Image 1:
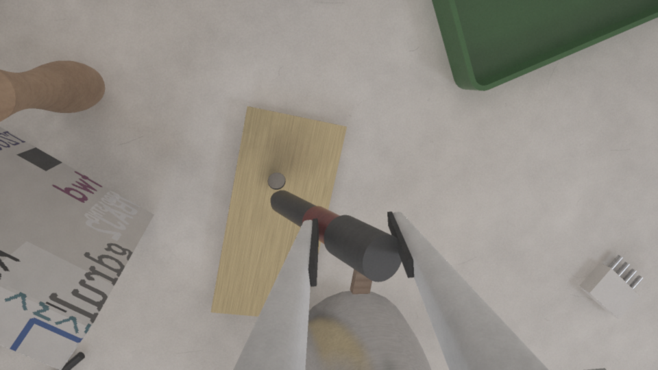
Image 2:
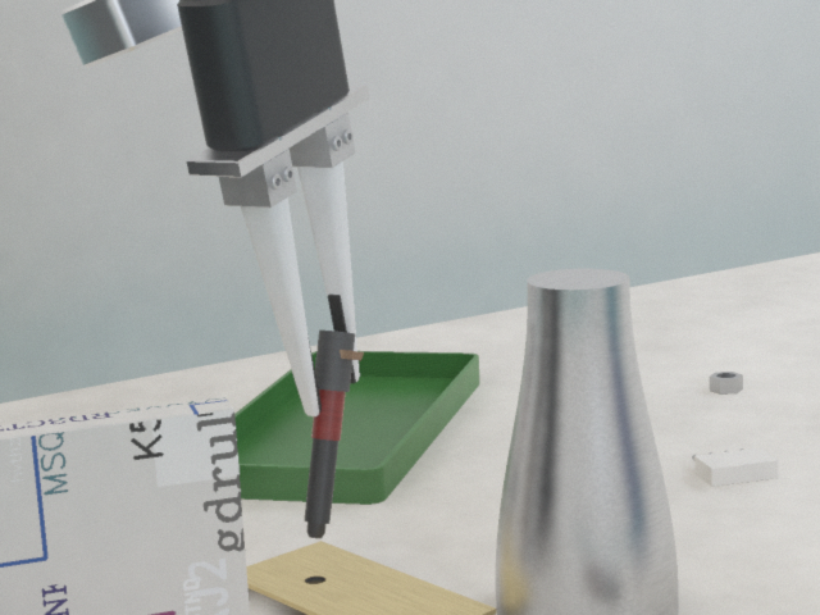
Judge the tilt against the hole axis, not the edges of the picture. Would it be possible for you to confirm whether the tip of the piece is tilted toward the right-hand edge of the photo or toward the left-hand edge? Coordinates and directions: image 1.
It is tilted toward the left-hand edge.

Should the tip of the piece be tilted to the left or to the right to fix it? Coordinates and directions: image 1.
The tip should be tilted to the right.

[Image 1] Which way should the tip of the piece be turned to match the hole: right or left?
Right

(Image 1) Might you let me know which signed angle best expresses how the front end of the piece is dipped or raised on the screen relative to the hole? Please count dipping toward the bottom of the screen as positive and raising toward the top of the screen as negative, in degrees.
+2°

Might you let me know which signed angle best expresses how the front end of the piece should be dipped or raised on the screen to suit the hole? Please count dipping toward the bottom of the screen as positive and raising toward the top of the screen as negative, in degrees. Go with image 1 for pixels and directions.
-2°

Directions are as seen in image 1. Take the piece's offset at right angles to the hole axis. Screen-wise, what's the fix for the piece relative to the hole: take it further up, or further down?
Take it further up on the screen.

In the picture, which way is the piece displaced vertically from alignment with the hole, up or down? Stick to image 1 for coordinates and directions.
Down

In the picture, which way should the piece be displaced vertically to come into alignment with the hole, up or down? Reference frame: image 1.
Up

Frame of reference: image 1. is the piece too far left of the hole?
yes

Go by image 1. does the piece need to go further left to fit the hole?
no

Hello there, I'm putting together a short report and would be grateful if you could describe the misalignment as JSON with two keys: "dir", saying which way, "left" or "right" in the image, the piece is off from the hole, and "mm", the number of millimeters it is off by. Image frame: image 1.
{"dir": "left", "mm": 2}
